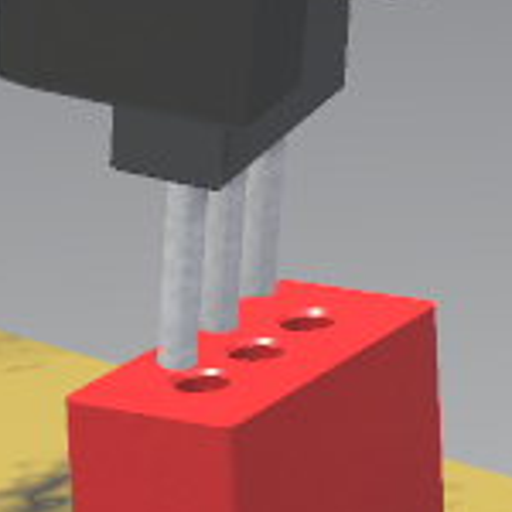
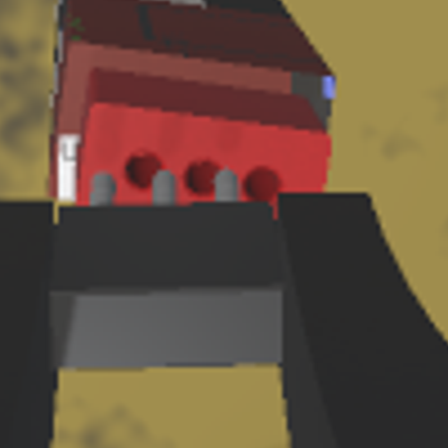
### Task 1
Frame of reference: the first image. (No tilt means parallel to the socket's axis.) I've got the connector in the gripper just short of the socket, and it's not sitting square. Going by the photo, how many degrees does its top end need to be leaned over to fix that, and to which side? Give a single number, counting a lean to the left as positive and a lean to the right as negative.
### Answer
6°

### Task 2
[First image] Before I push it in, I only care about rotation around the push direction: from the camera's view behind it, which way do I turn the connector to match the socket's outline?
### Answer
Clockwise

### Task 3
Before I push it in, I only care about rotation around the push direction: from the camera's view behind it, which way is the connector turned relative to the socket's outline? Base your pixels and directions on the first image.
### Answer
Counterclockwise

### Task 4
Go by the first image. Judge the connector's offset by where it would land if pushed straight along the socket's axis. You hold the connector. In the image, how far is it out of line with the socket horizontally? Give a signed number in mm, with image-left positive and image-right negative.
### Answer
+2.0 mm

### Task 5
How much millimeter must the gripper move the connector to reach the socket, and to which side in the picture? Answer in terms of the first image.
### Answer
2.0 mm to the right

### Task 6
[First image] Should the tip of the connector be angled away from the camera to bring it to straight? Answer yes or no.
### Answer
no

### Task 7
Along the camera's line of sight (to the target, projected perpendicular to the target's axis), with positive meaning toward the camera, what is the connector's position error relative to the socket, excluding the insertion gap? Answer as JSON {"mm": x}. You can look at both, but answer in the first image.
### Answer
{"mm": 2.8}

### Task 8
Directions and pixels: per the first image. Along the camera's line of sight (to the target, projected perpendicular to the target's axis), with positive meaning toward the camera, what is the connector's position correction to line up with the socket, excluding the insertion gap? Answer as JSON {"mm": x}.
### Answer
{"mm": -2.8}
